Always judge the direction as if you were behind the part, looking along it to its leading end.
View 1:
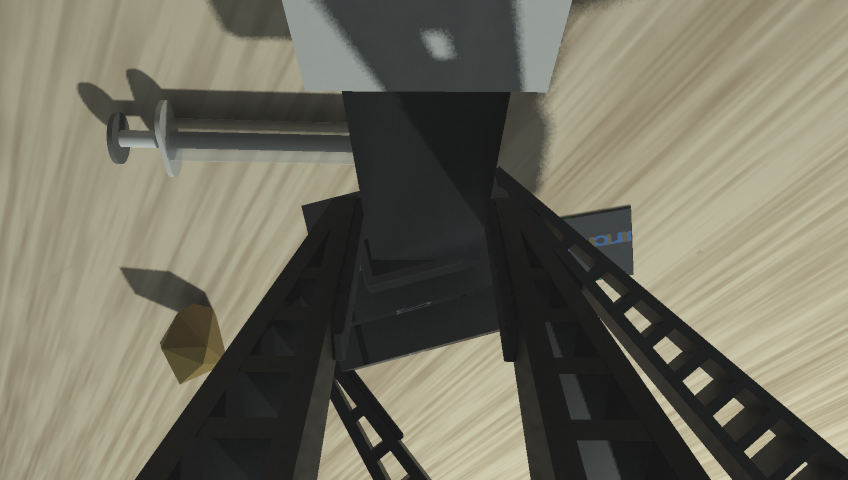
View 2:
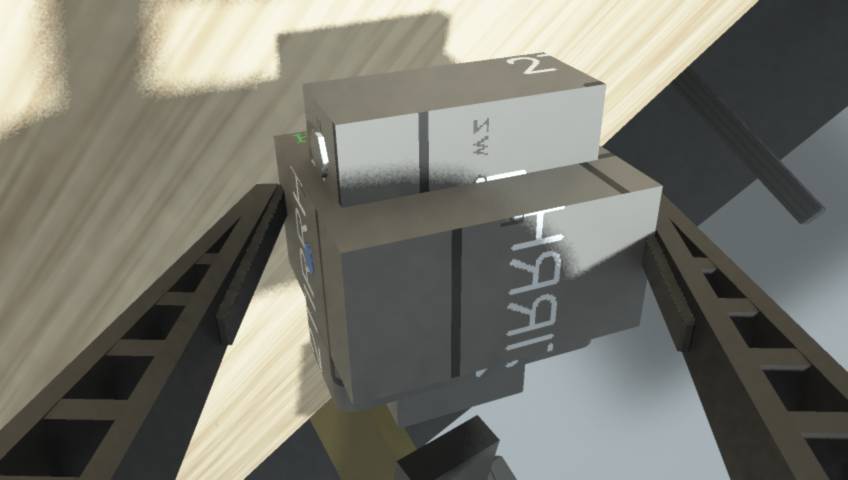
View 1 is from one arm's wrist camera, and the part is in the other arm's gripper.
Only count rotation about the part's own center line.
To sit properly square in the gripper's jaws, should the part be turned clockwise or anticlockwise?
Clockwise

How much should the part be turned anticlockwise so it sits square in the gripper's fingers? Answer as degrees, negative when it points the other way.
-24
